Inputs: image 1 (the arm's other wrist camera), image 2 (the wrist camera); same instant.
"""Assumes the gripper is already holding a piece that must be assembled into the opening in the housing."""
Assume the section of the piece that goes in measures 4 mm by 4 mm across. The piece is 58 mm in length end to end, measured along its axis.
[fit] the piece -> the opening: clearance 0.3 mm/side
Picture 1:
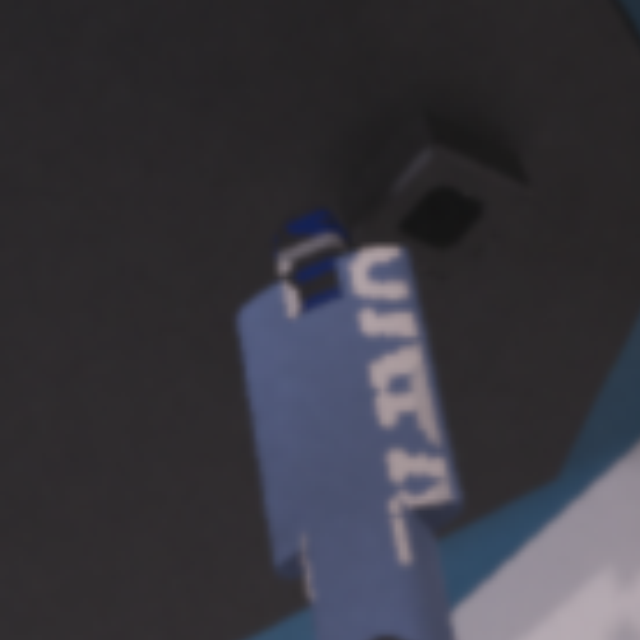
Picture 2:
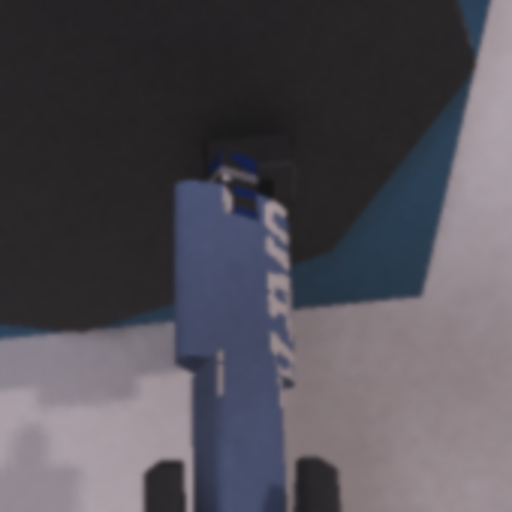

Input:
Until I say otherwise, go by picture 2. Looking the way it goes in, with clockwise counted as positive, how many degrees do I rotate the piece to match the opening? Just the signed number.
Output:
-26
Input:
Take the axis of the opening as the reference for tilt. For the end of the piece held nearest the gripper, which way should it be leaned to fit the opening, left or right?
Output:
right
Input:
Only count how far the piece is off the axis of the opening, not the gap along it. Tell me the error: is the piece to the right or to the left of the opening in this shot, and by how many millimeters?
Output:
To the left, 1.5 millimeters
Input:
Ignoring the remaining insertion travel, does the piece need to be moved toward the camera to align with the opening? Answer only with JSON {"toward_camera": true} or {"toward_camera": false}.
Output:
{"toward_camera": false}
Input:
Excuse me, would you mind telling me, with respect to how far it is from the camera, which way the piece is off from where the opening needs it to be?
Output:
Too near the camera
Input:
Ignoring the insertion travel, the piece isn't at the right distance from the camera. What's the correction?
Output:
Move it farther from the camera.
